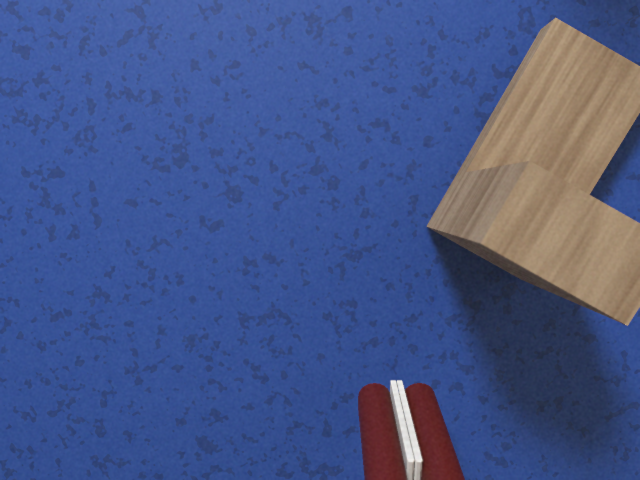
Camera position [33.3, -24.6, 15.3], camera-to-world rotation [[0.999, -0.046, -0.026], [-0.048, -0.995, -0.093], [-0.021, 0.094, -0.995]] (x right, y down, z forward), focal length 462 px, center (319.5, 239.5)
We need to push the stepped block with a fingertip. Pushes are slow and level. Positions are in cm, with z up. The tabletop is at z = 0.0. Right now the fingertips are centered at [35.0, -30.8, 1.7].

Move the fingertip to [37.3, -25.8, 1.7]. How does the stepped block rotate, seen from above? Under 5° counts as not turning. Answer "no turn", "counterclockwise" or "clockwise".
clockwise
